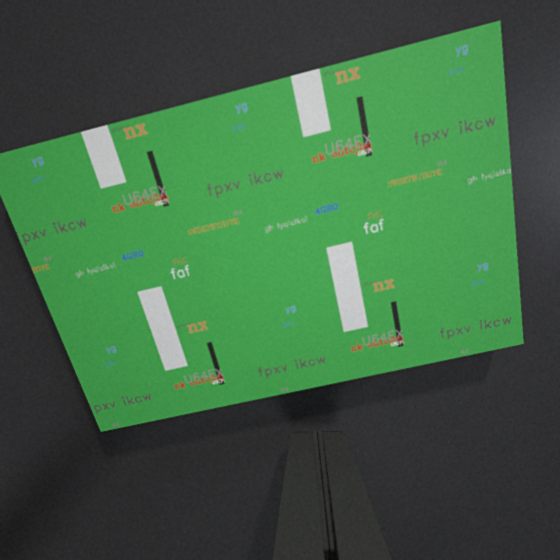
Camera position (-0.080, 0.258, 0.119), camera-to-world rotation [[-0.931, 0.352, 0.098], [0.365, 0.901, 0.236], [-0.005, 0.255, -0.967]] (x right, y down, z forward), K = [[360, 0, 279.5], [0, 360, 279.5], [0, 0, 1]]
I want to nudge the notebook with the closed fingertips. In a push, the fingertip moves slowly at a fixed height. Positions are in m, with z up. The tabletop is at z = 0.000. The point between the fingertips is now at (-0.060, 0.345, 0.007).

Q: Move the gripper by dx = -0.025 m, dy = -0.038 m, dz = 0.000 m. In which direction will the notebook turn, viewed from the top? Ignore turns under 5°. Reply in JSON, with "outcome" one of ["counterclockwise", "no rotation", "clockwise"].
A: {"outcome": "counterclockwise"}
